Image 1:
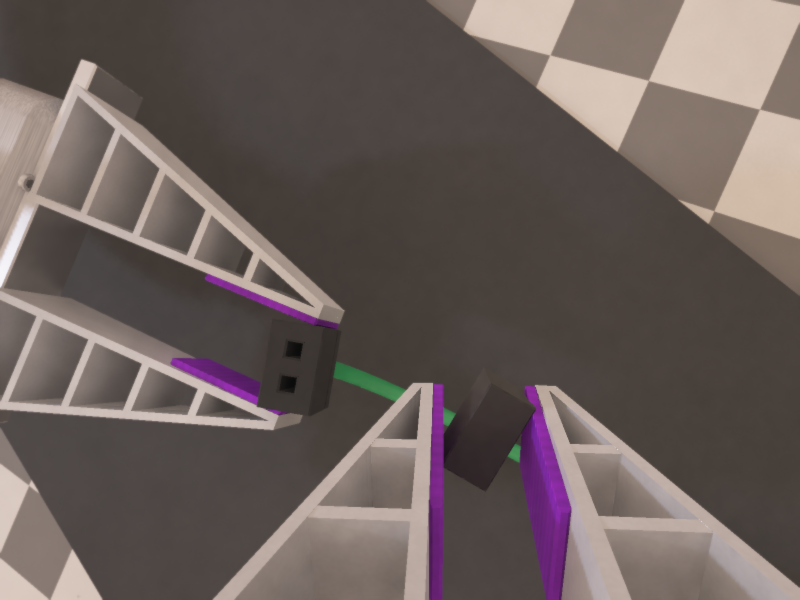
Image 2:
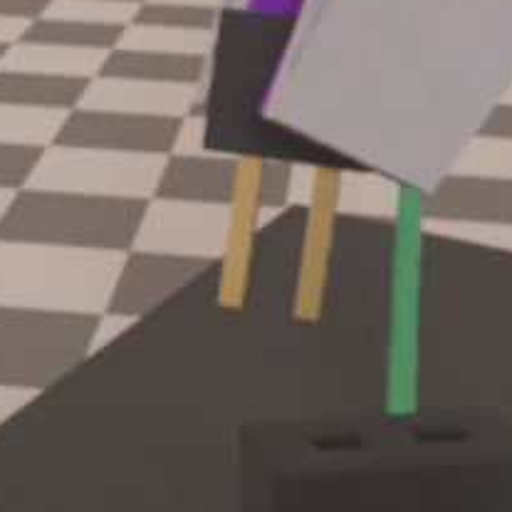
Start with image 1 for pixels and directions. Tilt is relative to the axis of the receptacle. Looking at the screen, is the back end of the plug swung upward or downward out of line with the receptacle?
downward
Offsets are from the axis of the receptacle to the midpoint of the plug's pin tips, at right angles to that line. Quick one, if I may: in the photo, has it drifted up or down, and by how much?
Down, 6 mm
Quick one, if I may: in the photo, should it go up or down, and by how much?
Up, 6 mm
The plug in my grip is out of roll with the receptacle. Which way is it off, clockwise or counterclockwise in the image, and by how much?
Clockwise, by 21°.
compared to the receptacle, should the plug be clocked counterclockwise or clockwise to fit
counterclockwise
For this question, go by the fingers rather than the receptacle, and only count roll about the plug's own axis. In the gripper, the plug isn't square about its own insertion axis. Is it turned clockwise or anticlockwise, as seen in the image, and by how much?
clockwise, 30°
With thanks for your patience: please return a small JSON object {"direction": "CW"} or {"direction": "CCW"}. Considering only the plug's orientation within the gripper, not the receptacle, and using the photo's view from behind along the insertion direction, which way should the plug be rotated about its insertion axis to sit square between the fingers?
{"direction": "CCW"}
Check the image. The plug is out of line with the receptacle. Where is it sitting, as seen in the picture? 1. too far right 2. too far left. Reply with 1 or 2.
1
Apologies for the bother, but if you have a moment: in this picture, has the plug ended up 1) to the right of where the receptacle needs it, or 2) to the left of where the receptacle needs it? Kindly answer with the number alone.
1
